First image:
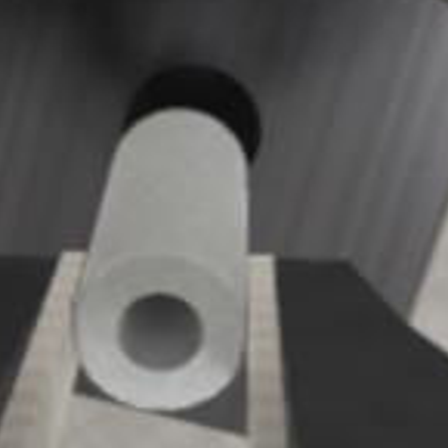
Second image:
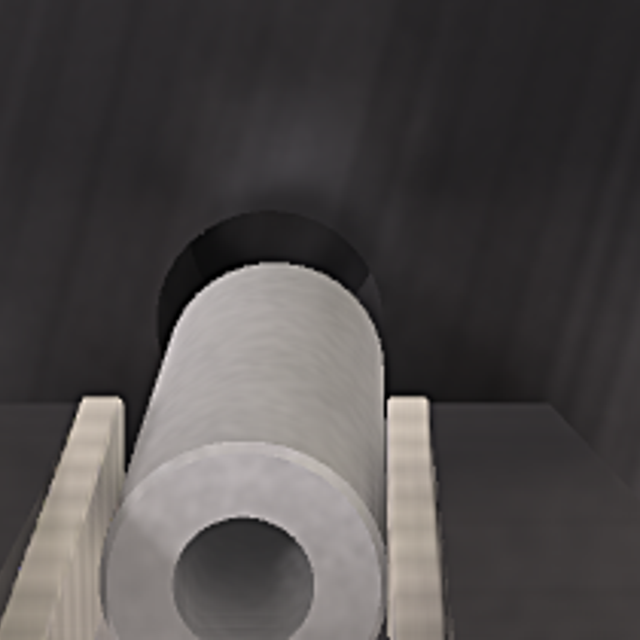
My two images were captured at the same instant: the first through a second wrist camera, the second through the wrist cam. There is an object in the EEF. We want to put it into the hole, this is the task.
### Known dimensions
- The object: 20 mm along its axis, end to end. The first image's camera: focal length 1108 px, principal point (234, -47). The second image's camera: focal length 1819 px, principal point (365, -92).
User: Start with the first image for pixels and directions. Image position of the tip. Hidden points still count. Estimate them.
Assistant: (179, 173)

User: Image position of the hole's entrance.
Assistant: (192, 131)

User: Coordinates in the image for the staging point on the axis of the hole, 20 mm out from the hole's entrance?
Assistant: (179, 260)

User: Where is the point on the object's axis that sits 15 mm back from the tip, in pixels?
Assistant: (166, 283)

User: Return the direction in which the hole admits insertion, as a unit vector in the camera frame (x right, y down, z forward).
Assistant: [0.00, -0.22, 0.98]

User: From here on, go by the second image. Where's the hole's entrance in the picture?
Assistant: (269, 322)

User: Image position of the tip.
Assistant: (275, 369)

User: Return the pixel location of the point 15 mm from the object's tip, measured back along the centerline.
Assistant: (253, 518)

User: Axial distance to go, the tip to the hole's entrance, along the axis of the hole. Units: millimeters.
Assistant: 7 mm

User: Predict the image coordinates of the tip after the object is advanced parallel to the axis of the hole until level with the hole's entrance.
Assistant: (282, 316)

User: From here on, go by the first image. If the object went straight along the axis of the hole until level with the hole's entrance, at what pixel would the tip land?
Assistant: (184, 134)

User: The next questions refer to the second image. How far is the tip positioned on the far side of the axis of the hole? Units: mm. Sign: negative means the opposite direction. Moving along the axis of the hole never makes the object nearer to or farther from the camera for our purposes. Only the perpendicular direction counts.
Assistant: 0

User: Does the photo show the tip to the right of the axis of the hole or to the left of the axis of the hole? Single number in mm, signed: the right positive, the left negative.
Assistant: 1

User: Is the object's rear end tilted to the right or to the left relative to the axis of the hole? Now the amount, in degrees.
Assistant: 0.0 degrees

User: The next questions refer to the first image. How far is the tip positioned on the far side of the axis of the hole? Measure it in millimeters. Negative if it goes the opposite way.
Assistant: 0
